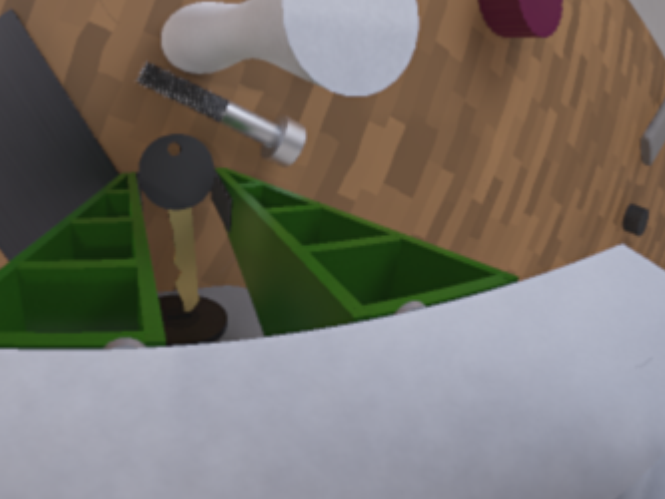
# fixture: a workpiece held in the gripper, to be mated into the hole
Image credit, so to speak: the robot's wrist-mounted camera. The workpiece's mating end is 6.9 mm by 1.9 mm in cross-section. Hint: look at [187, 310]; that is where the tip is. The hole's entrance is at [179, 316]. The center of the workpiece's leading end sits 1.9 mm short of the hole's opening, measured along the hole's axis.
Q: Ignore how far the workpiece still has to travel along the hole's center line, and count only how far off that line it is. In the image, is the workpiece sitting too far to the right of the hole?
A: Yes
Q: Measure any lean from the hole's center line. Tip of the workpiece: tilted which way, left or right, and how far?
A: 4° to the right
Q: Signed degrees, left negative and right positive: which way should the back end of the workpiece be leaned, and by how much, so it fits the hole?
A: +4°
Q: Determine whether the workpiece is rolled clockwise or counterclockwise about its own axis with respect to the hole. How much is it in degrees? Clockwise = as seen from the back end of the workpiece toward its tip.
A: Hard to tell from this view: probably between 34° clockwise and 7° counterclockwise. I'd look again from closer, or from another side.
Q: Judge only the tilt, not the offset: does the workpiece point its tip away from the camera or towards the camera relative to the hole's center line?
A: towards
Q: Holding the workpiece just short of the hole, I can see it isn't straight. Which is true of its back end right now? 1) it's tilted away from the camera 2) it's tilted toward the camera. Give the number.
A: 1
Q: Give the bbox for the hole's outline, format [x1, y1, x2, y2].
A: [166, 313, 192, 320]
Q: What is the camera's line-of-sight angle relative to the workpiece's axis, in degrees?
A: 72
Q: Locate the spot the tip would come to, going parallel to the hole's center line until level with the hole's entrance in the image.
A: [187, 315]
